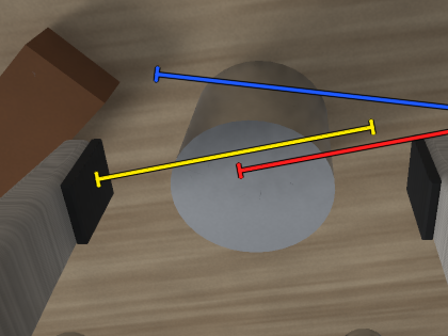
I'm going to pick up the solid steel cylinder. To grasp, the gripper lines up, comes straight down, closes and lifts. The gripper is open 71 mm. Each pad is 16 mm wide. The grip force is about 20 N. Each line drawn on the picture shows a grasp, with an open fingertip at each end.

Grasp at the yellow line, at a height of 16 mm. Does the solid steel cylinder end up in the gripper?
Yes
